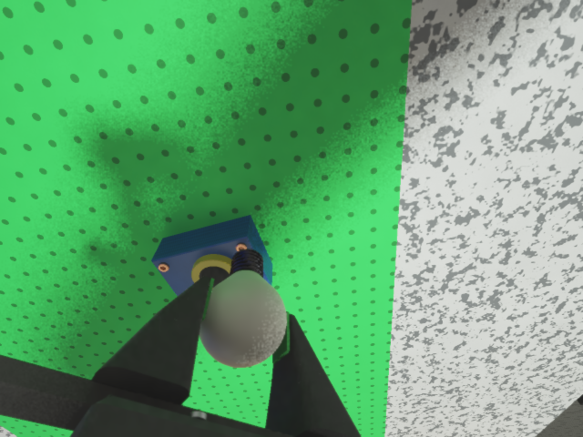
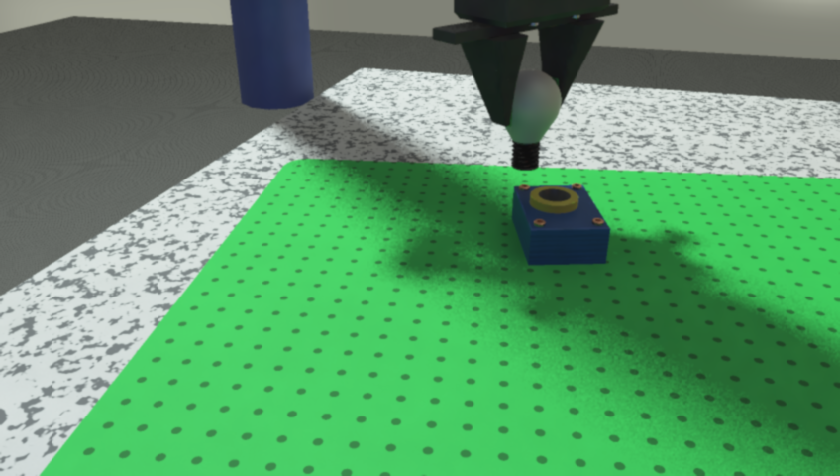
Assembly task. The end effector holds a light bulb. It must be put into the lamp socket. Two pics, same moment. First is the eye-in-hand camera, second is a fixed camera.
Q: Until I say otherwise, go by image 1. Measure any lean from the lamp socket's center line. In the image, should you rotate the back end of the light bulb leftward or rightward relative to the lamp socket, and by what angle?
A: Leftward, 2°

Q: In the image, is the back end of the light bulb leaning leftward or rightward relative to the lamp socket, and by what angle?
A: Rightward, 2°

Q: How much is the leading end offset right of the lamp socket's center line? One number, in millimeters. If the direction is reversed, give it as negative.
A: 16

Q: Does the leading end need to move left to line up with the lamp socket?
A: Yes

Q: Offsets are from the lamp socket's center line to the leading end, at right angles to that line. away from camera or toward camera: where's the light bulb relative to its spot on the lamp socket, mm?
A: toward camera, 24 mm
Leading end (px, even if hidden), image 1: [247, 260]
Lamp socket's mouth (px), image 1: [215, 277]
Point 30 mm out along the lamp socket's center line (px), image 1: [204, 320]
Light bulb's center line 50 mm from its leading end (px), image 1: [241, 342]
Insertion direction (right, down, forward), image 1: [-0.02, -0.57, 0.82]
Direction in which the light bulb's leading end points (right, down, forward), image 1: [-0.07, -0.55, 0.83]
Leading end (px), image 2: [525, 166]
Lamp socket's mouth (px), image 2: [554, 195]
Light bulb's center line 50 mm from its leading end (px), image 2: [529, 82]
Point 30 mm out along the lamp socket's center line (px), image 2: [559, 145]
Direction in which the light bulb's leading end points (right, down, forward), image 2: [0.02, 0.91, 0.42]
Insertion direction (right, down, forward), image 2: [0.00, 0.89, 0.46]
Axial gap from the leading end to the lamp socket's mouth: 8 mm
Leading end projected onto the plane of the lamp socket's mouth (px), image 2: [524, 178]
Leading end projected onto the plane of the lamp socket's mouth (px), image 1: [249, 251]
